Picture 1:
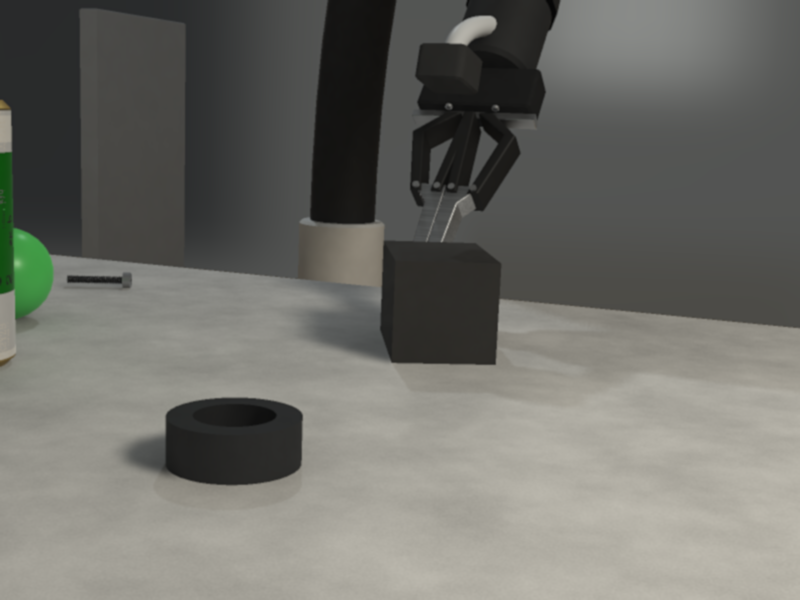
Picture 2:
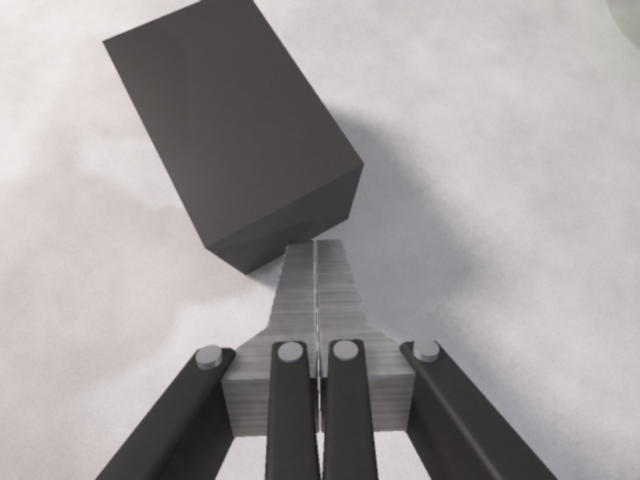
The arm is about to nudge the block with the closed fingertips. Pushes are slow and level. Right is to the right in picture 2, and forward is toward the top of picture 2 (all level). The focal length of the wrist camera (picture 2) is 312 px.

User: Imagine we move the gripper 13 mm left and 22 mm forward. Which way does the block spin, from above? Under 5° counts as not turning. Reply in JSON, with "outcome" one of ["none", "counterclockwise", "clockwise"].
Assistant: {"outcome": "none"}

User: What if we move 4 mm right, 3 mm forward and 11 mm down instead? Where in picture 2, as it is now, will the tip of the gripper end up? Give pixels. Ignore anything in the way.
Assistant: (325, 258)

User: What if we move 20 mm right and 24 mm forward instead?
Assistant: (368, 199)

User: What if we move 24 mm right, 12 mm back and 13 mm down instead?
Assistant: (376, 298)
